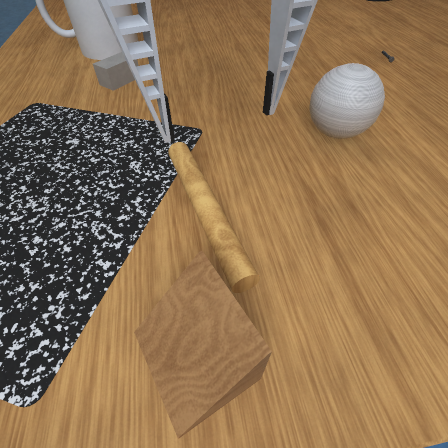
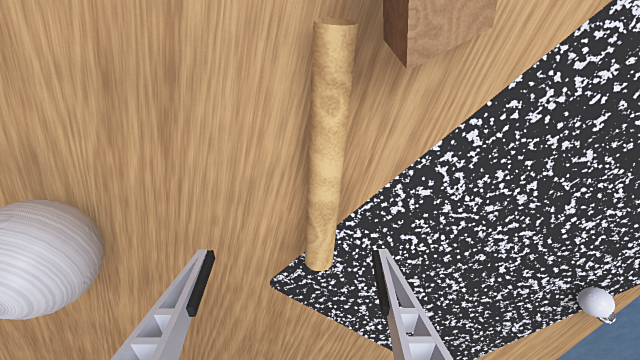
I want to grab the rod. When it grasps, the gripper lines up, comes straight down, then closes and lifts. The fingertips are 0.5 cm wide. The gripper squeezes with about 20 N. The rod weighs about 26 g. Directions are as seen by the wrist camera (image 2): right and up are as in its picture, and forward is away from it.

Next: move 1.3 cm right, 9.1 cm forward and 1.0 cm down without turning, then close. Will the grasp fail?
No
